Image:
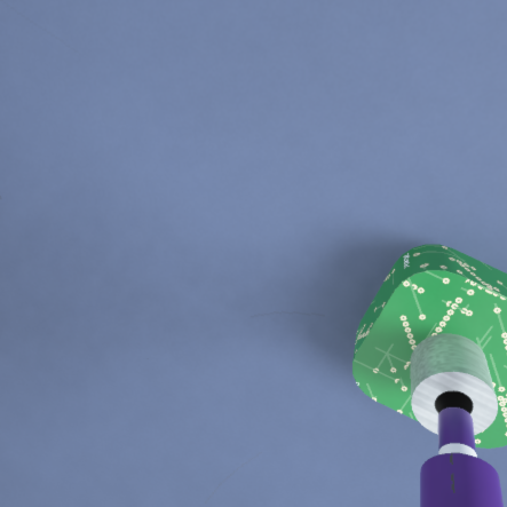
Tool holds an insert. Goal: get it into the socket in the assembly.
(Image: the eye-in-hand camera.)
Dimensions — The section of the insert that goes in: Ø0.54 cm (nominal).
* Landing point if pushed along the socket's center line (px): [452, 399]
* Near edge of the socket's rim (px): [451, 391]
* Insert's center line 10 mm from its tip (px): [458, 474]
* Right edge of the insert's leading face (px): [472, 418]

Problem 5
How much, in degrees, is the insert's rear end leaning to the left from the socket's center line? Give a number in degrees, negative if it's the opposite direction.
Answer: 3

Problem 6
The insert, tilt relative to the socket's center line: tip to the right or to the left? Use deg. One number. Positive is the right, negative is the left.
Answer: 3
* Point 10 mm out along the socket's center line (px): [460, 450]
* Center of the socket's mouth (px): [453, 405]
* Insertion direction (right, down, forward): [0.22, -0.37, 0.90]
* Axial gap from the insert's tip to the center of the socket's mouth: 4.5 mm

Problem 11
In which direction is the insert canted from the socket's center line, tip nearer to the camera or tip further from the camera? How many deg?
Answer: 8° nearer

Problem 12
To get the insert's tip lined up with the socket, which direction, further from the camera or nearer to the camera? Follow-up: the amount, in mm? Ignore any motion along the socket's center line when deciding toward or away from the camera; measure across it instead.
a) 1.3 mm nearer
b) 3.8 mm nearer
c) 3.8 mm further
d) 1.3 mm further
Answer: d
